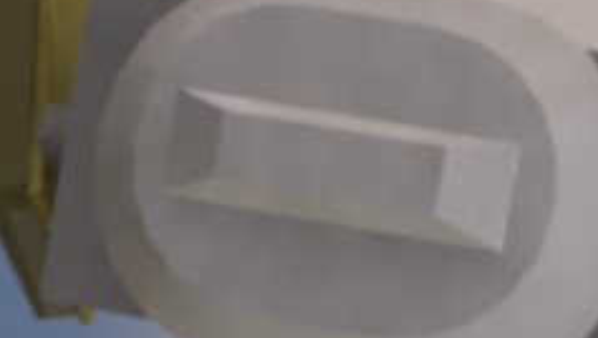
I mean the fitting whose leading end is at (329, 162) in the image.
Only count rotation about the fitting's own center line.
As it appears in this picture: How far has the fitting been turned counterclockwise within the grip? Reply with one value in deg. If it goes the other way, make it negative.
-16

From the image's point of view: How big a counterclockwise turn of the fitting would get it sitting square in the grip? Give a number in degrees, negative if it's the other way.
16

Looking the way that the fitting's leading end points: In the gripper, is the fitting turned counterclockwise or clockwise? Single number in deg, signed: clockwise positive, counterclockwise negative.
-16

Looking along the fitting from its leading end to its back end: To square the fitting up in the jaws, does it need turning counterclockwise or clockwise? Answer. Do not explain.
Counterclockwise
